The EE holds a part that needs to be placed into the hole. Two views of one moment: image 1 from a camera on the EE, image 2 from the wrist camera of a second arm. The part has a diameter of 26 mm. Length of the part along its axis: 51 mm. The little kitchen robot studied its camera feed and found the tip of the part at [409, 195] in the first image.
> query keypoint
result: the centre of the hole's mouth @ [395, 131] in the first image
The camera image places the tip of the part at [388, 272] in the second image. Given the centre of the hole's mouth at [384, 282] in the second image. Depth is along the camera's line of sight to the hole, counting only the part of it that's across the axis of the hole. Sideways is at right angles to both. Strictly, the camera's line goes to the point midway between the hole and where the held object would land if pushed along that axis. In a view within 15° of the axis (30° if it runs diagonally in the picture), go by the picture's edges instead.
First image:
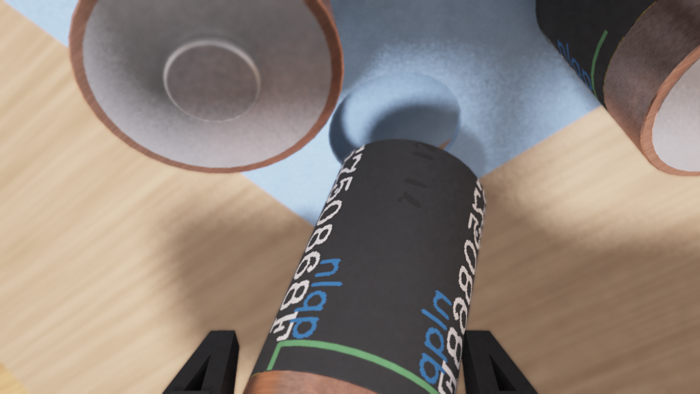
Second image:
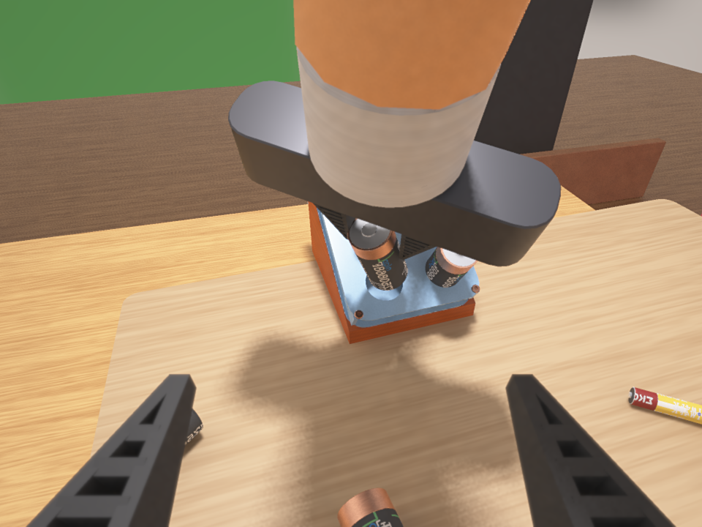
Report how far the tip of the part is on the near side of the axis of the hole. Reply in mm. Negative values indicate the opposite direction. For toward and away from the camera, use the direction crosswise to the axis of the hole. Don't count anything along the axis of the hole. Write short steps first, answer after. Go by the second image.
The second image: tip at [388, 272], hole at [384, 282]
The first image: tip at [409, 195], hole at [395, 131]
Let g be the gap along the axis, d the offset away from the second image's camera, and s the offset to the right in the second image
s ≈ -0.8 mm
In the second image it looks 6.5 mm out along the axis: 0.41 g + 0.91 d = 6.5
In the first image it looks 11.3 mm out along the axis: 0.64 g - 0.71 d + 0.3 s = 11.3
Solving: g = 17.3 mm, d = -0.7 mm
=> 0.7

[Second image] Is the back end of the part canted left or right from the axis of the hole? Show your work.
Tip at [388, 272]
50 mm back along its center line: [369, 230]
If it were straight, that would be at [407, 237]
The difference has a component of 36.5 px left
At about 1.81 px/mm, that's 36.5 / 1.81 = 20.2 mm
Its back end leans asin(20.2 / 50) = 24° that way, so its tip points right
=> left
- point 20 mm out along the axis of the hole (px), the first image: [418, 203]
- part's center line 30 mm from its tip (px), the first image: [363, 350]
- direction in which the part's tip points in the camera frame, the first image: [0.28, -0.71, 0.64]
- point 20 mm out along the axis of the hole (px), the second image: [390, 271]
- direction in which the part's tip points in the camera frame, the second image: [0.28, 0.49, 0.83]
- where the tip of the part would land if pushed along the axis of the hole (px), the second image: [382, 282]
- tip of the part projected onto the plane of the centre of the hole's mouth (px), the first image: [390, 134]

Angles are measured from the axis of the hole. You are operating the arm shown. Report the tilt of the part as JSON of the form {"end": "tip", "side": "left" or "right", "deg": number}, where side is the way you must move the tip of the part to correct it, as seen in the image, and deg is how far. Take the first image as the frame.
{"end": "tip", "side": "left", "deg": 24}

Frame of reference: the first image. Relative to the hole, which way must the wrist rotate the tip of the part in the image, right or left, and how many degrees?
Left, 24 degrees

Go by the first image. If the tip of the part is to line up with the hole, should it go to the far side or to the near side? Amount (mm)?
near side, 0.4 mm
